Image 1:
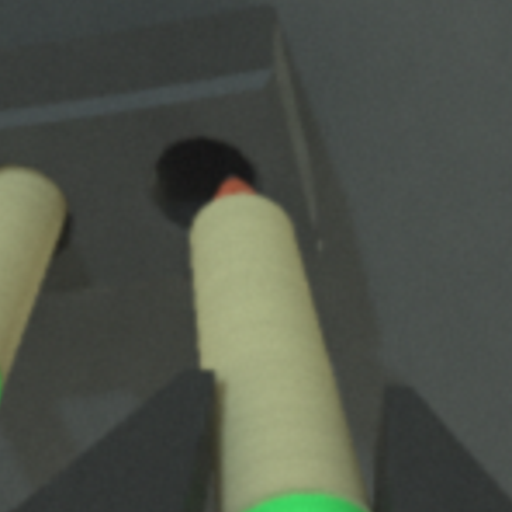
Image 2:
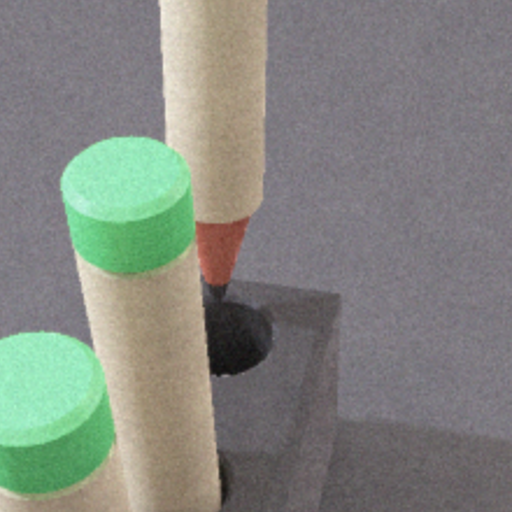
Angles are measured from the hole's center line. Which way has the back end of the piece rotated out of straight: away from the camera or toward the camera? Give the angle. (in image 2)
Away from the camera, 4°
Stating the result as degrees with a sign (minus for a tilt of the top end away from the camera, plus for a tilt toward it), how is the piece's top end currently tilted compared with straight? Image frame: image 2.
-4°
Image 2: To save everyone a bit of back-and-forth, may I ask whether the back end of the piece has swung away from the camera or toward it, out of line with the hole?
Away
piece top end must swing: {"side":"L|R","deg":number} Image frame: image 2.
{"side":"L","deg":3}
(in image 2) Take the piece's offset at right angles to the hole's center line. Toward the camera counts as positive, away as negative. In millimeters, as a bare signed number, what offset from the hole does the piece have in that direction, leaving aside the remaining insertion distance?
-5
